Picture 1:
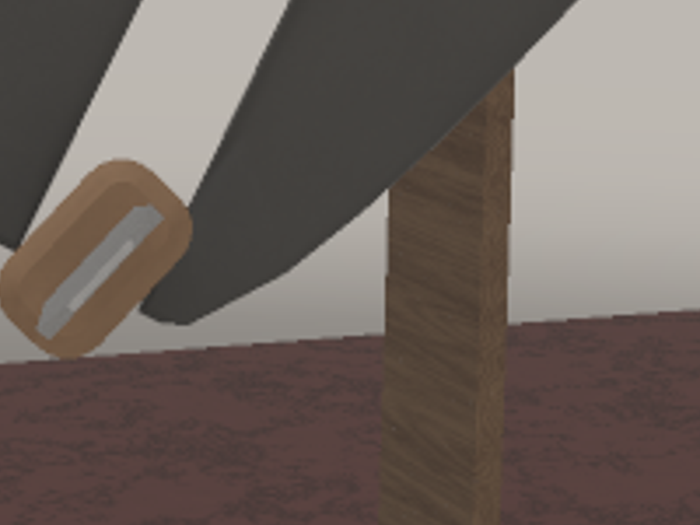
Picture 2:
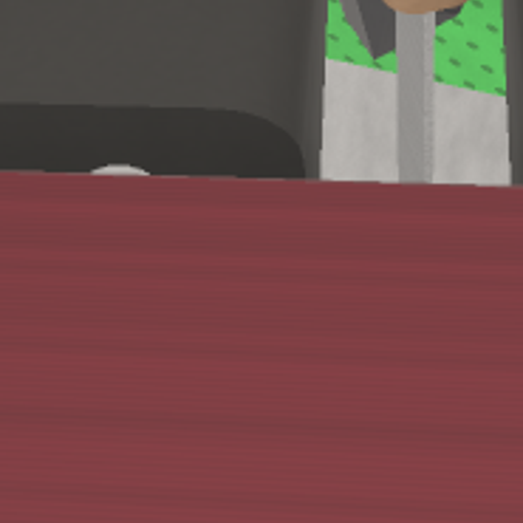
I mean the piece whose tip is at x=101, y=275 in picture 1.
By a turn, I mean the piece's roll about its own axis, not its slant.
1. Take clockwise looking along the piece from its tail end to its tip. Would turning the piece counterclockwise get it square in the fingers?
No
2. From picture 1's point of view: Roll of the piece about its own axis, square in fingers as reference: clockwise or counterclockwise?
Clockwise
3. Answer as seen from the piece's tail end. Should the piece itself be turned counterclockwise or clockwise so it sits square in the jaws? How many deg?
Clockwise, 17°
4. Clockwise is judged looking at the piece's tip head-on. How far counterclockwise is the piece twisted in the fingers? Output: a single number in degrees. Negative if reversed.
-17
